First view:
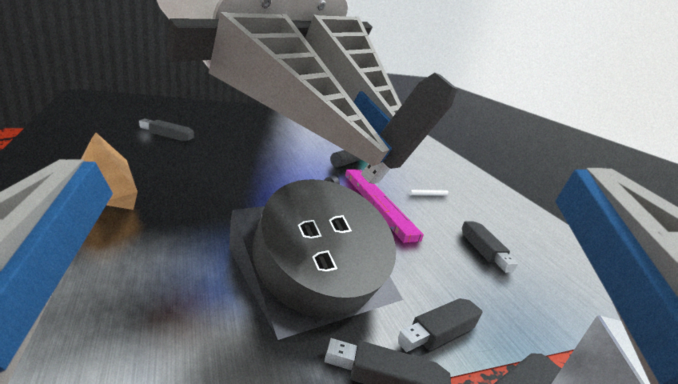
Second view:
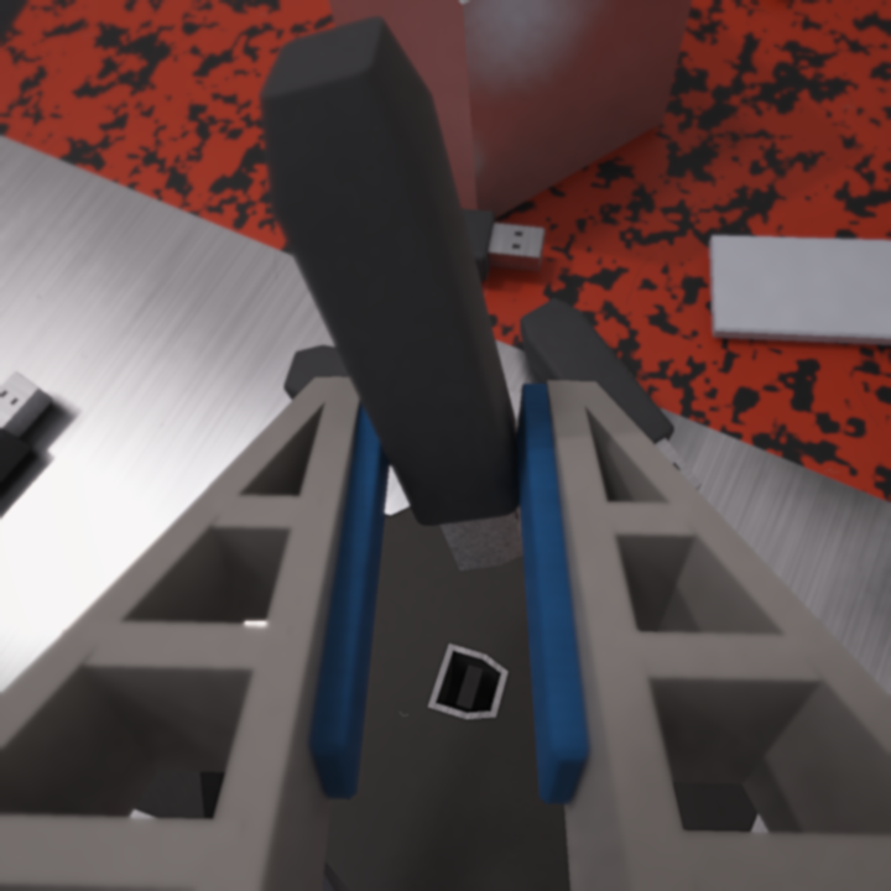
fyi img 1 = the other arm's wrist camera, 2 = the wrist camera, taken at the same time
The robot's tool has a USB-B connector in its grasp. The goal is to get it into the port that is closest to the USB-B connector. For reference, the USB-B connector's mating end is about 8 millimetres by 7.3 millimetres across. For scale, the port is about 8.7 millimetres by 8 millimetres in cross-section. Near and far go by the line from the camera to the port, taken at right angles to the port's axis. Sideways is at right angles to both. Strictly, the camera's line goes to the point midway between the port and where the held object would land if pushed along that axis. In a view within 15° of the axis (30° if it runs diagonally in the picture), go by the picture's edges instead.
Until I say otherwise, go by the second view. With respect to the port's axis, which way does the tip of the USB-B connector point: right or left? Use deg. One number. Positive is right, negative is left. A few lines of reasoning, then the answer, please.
Tip at [492, 537]
50 mm back along its center line: [332, 79]
If it were straight, that would be at [552, 57]
The difference has a component of 217.9 px left
At about 16.17 px/mm, that's 217.9 / 16.17 = 13.5 mm
Its rear end leans asin(13.5 / 50) = 16° that way, so its tip points right
So: 16

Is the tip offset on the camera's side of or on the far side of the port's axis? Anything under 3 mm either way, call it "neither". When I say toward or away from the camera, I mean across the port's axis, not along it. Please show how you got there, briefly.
The second view: tip at [492, 537], port at [470, 684]
The first view: tip at [368, 178], port at [339, 224]
Let g be the gap along the axis, d the offset away from the second view's camera, and s the offset to the right in the second view
s ≈ 0.6 mm
In the second view it looks 15.7 mm out along the axis: 0.41 g + 0.91 d - 0.01 s = 15.7
In the first view it looks 24.6 mm out along the axis: 0.69 g - 0.37 d - 0.62 s = 24.6
Solving: g = 36.6 mm, d = 0.8 mm
So: neither

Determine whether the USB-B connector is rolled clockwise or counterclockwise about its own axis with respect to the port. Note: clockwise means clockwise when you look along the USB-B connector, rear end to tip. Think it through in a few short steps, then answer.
Across its tip, its midline runs from [460, 541] to [525, 533]
Matched to the port, that would run from [462, 533] to [524, 540]
So it's rolled about 16° counterclockwise
So: counterclockwise
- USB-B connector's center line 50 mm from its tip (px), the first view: [443, 83]
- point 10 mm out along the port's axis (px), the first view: [346, 212]
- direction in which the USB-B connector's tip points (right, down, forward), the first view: [-0.52, 0.70, 0.49]
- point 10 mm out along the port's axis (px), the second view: [473, 652]
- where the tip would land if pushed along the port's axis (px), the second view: [474, 679]
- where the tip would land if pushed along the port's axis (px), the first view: [339, 225]

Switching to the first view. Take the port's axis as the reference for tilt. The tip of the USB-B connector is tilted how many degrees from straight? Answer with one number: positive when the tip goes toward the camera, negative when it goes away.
+14°

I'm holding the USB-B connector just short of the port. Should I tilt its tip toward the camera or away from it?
Away from the camera.
